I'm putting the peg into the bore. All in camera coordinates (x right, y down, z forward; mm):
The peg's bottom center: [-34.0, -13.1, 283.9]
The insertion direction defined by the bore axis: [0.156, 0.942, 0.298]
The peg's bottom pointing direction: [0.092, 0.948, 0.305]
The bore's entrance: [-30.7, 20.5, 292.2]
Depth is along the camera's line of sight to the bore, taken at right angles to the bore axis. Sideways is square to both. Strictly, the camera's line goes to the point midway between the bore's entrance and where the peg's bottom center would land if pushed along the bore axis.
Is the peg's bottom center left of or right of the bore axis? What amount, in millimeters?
2.4 mm right
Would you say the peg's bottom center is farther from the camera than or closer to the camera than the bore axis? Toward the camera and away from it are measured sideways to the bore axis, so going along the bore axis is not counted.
Farther
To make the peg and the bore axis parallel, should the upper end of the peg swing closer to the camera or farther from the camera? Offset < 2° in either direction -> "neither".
neither
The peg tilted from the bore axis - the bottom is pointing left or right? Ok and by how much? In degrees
3.6° left
